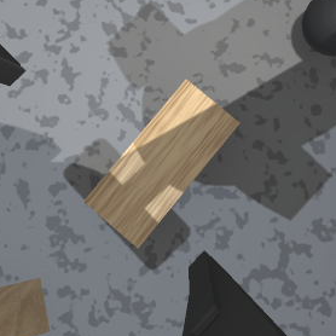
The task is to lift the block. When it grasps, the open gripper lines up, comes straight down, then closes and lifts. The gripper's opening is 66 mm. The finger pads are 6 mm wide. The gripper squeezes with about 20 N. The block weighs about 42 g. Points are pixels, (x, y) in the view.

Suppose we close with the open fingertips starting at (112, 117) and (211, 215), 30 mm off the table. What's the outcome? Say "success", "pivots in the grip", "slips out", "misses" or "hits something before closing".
misses
